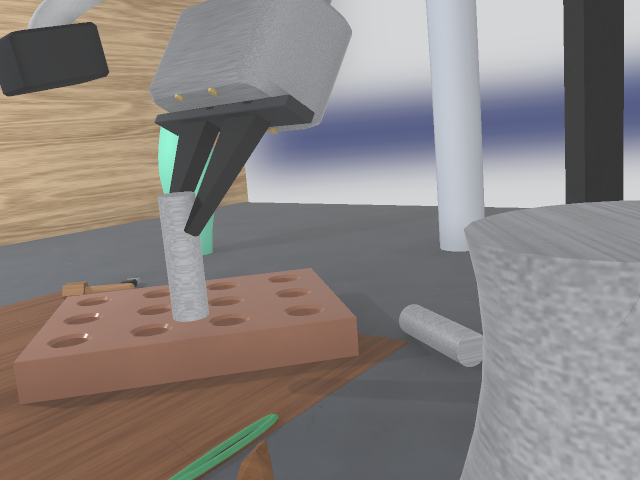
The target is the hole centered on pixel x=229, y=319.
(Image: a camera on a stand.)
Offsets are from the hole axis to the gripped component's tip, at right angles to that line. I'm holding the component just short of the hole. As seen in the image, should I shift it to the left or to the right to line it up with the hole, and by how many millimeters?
To the right, 21 mm
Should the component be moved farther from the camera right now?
Yes
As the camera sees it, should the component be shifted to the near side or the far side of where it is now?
the far side
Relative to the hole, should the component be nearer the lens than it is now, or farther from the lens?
Farther
